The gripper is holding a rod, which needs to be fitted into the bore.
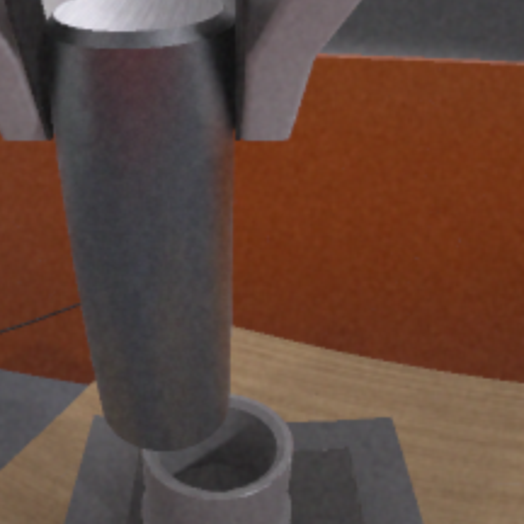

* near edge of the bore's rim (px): (220, 486)
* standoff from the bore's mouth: 14.4 mm
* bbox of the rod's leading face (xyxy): [110, 364, 221, 448]
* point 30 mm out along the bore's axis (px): (217, 359)
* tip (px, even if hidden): (165, 404)
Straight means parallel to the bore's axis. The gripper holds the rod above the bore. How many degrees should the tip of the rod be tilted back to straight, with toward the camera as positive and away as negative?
+8°
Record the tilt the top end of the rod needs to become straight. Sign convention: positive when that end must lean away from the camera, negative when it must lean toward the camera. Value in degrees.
8°
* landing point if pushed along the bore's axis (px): (168, 441)
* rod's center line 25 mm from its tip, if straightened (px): (161, 328)
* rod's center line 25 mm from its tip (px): (159, 339)
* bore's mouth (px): (217, 441)
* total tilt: 9 degrees
